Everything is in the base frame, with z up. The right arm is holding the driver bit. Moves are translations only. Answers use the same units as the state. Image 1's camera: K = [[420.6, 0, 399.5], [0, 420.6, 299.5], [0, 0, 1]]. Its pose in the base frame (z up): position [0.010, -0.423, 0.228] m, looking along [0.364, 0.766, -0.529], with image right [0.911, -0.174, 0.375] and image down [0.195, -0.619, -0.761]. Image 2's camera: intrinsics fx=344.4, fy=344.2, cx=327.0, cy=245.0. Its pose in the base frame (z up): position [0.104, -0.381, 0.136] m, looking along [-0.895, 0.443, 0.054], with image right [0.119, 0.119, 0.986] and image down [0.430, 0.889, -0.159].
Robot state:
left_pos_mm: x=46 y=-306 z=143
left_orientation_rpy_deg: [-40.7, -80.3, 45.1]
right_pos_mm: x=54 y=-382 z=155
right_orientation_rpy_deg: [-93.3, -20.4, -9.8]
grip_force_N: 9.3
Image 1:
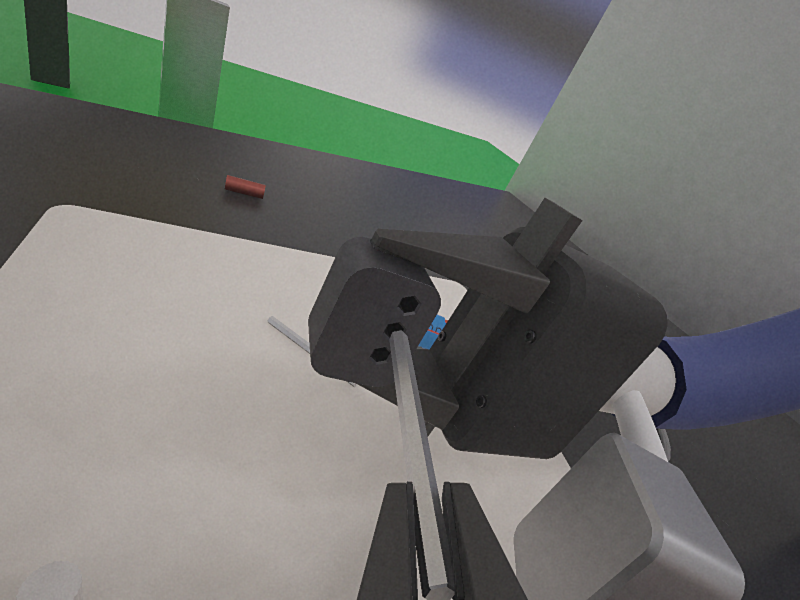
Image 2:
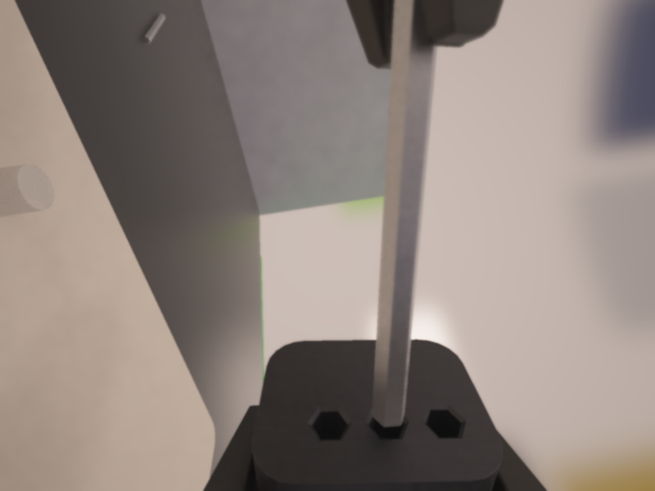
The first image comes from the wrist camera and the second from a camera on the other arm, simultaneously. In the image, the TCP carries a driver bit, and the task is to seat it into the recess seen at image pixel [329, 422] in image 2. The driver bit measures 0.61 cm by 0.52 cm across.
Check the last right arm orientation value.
[-93.3, -20.4, -9.8]

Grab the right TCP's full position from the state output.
x=54 y=-382 z=155

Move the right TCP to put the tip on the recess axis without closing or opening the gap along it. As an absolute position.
x=52 y=-383 z=145
